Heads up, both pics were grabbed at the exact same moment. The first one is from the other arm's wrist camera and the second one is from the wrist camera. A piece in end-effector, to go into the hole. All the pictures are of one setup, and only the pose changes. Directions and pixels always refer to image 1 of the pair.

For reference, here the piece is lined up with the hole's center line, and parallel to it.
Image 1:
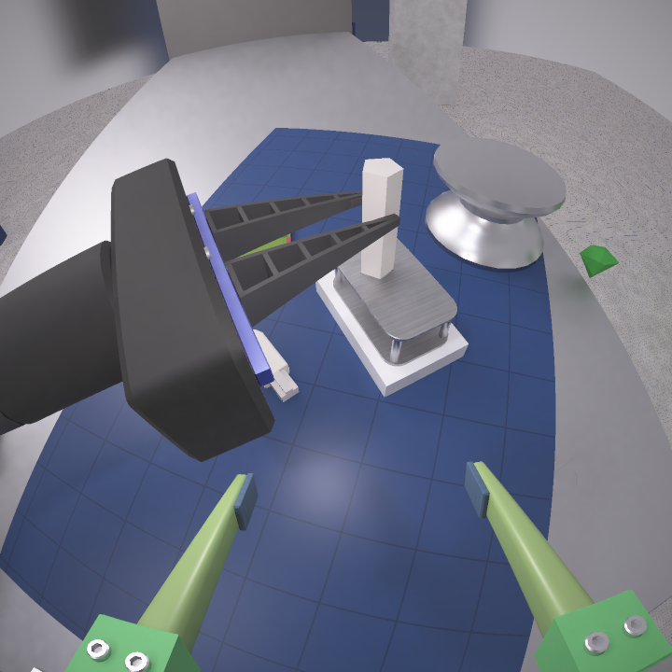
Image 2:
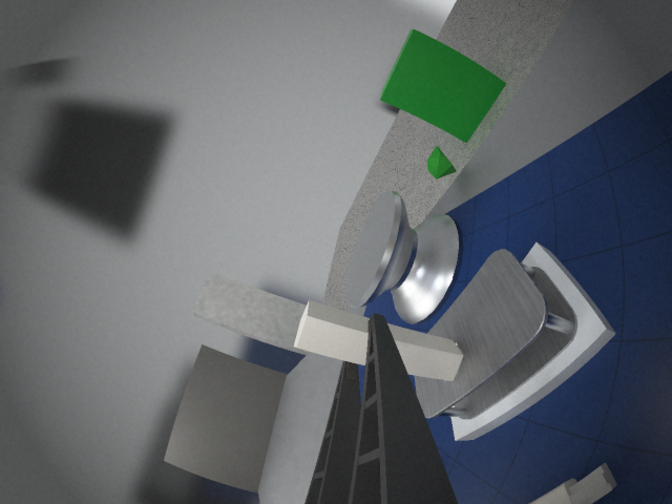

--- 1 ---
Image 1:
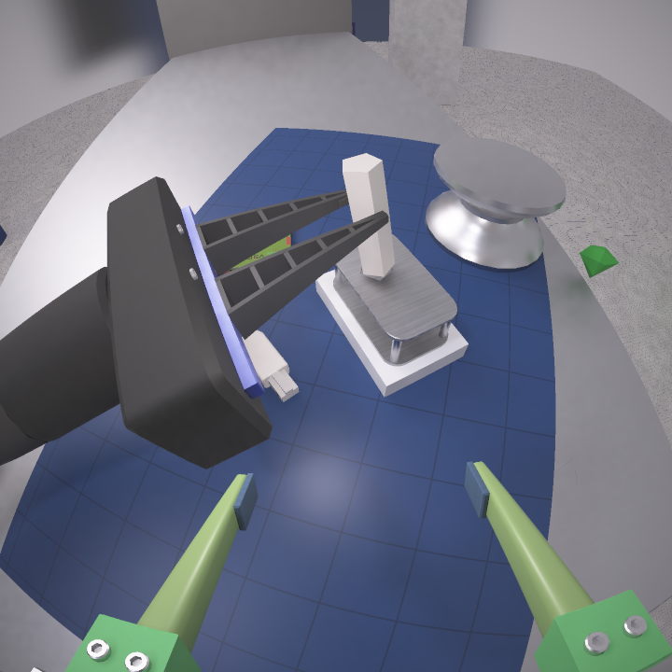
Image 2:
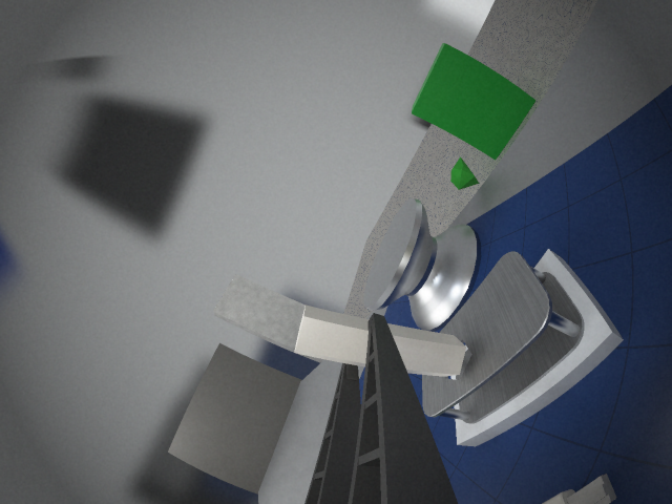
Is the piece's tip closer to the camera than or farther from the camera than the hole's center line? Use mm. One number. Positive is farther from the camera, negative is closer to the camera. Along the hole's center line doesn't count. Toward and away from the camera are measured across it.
-2
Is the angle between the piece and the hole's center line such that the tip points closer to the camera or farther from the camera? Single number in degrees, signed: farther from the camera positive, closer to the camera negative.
0
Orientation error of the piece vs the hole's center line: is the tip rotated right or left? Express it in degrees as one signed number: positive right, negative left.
9
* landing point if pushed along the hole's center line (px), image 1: [377, 270]
